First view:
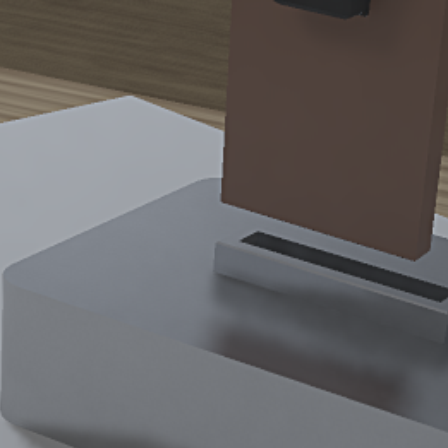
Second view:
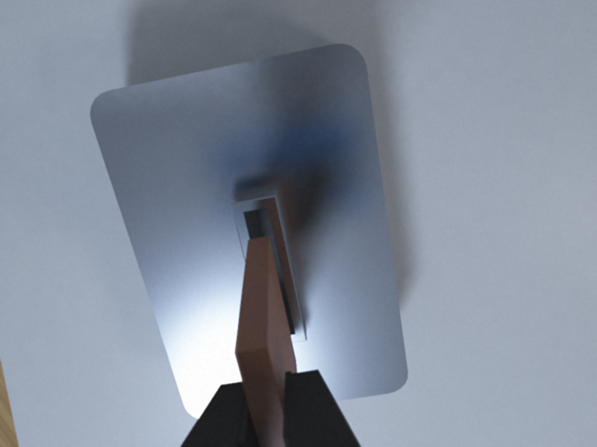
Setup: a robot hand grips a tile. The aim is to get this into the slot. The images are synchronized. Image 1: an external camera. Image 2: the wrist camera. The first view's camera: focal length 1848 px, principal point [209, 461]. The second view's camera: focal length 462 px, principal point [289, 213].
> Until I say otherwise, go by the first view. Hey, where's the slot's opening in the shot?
[346, 265]
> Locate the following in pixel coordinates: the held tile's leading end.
[323, 226]
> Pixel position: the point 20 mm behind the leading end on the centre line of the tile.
[331, 135]
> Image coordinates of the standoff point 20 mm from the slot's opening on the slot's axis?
[356, 173]
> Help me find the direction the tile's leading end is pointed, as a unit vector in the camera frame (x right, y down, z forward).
[-0.05, 0.85, 0.52]
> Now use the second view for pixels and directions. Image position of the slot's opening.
[270, 276]
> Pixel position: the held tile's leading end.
[273, 302]
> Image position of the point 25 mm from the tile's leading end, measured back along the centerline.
[274, 347]
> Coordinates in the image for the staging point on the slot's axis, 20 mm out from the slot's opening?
[266, 306]
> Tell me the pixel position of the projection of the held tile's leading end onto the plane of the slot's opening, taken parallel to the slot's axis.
[274, 292]
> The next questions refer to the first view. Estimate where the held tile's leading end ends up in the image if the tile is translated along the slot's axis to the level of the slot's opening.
[319, 257]
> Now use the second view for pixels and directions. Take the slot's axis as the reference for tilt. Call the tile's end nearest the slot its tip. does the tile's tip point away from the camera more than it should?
yes
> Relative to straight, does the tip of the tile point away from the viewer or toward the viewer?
away
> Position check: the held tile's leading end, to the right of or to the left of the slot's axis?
Right
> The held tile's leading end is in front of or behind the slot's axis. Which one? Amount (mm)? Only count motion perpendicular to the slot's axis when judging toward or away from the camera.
6 mm behind
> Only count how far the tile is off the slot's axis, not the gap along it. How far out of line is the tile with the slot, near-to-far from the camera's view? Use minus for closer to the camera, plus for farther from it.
+6 mm
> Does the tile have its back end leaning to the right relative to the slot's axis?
Yes
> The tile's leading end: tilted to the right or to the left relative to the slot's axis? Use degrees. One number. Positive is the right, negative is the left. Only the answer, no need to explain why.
-3
